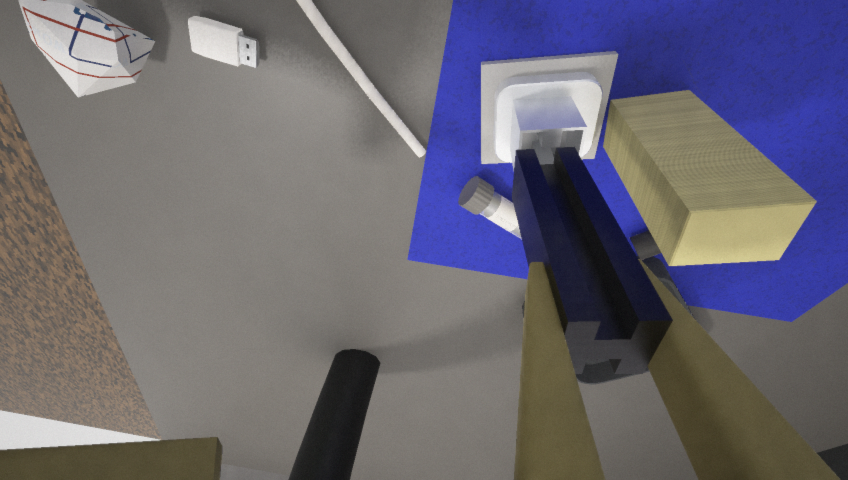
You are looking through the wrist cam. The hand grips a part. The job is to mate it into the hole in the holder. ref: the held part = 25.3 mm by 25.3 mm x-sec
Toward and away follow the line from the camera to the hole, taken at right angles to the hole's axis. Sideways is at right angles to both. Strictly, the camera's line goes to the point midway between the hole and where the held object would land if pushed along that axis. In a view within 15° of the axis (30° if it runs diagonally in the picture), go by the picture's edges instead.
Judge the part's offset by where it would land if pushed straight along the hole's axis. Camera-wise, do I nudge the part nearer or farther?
nearer

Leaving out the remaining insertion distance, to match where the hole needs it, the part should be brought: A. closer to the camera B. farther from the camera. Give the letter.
A

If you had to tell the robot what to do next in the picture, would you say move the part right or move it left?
I'd say move it right.

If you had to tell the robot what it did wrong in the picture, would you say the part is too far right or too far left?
I'd say it's too far left.

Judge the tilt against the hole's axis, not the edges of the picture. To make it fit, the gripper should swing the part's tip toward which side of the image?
Right

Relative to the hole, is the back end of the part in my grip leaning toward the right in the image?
Yes
